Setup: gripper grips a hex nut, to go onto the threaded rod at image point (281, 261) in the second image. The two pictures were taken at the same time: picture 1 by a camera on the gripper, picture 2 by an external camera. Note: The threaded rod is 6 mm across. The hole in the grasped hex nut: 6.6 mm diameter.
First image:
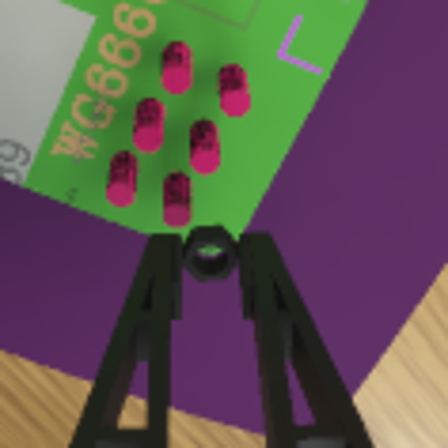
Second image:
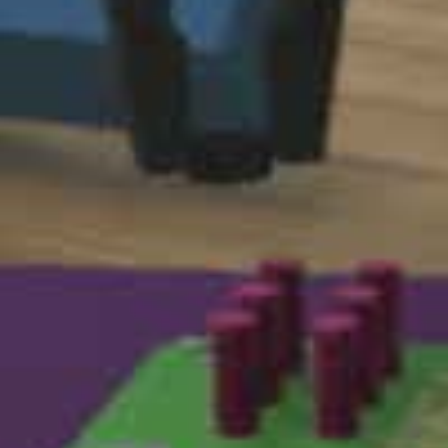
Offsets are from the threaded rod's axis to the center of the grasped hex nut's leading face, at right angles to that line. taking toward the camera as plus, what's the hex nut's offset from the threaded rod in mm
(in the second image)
+1 mm

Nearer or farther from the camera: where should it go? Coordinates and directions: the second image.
farther

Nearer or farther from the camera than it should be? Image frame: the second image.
nearer

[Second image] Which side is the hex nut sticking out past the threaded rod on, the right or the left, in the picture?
left
